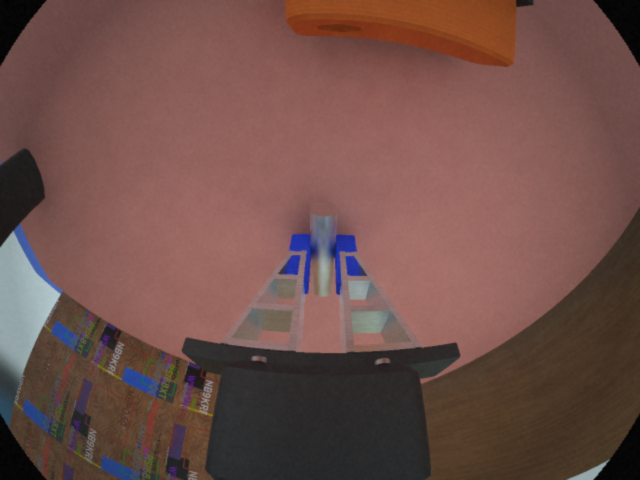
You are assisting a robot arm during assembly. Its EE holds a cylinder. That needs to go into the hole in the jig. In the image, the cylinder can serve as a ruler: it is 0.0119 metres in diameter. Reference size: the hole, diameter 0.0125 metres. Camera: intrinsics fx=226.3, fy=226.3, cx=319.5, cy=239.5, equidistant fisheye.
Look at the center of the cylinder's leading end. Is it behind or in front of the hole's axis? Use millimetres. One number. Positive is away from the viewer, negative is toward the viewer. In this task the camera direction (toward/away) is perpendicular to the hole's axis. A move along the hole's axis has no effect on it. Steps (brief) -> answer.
Tip at (323, 208), hole at (338, 29)
Gap along the axis ≈ 67.7 mm
Pushed straight in, it lands at (325, 34)
Its miss has a component of 5.6 px away from the viewer
Scale that way ≈ 0.62 px/mm
Offset = 5.6 / 0.62 = 9.0 mm
Final answer: 9.0
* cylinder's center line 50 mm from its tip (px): (322, 283)
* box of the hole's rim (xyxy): [316, 24, 361, 33]
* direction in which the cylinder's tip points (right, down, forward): [0.00, -0.76, -0.65]
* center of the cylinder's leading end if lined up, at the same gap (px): (333, 221)
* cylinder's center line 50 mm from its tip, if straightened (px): (322, 283)
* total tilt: 0°
